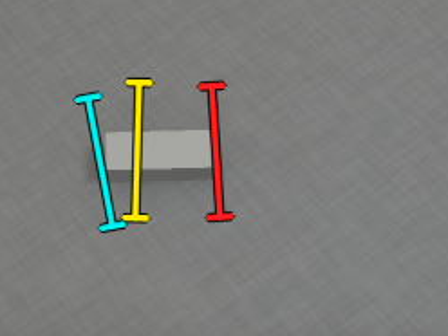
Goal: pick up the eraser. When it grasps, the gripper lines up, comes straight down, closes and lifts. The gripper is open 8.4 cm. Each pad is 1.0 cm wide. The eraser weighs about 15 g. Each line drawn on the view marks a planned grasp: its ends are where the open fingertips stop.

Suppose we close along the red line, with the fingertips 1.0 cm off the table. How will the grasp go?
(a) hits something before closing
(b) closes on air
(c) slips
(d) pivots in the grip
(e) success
e
